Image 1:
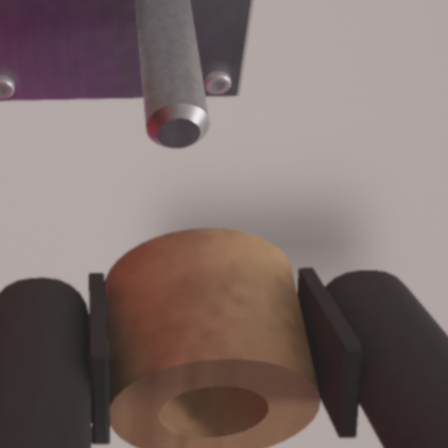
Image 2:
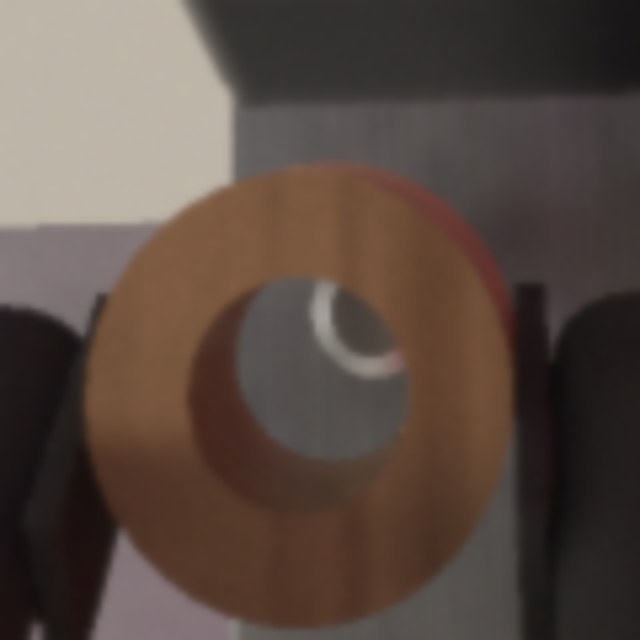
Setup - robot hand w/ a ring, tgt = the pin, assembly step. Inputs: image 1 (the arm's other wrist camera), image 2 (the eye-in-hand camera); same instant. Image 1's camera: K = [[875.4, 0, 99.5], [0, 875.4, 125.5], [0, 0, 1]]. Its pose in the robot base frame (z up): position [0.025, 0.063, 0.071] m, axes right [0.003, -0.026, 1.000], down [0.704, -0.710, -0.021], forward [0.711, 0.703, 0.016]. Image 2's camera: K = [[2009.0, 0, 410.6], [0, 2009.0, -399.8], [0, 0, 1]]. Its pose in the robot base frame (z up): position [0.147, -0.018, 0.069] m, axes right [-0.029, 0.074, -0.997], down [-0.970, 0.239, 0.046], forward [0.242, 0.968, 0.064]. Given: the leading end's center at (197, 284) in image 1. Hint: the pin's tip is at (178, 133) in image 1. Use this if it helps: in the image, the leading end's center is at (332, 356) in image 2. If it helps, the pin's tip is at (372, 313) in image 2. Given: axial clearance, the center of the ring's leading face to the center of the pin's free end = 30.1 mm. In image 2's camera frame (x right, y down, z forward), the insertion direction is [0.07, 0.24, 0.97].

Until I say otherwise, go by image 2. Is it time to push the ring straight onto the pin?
Yes. It's lined up and straight, so slide it straight on.
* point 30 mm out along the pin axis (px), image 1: (197, 284)
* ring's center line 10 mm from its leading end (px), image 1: (205, 347)
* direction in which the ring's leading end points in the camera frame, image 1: [-0.03, -0.71, 0.70]
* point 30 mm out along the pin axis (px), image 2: (333, 356)
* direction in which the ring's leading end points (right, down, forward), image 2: [0.08, 0.24, 0.97]
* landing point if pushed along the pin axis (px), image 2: (371, 312)
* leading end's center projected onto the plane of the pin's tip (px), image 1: (178, 133)
